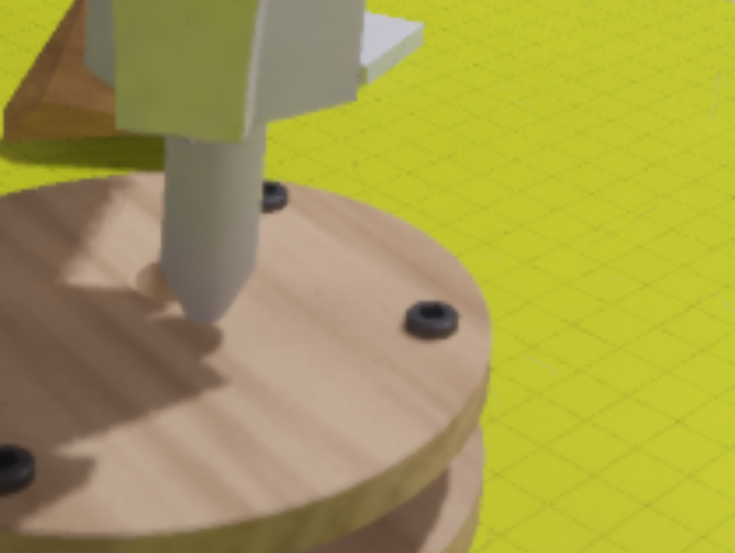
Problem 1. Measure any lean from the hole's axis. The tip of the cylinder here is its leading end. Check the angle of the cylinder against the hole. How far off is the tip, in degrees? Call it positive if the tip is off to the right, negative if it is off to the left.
-2°
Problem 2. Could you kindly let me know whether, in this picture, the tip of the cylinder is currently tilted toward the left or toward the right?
The tip is tilted toward the left.
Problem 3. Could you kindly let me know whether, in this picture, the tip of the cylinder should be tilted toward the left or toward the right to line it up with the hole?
The tip should be tilted toward the right.
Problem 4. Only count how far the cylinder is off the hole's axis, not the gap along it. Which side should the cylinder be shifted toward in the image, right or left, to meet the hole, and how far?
Left, 2.6 mm
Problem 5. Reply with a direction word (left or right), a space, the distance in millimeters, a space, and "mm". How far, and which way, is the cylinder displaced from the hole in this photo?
right 2.6 mm
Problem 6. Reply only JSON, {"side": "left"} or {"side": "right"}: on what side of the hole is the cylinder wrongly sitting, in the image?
{"side": "right"}
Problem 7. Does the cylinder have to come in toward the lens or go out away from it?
out
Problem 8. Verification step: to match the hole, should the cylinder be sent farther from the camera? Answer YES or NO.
YES
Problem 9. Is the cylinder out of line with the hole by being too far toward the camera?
Yes
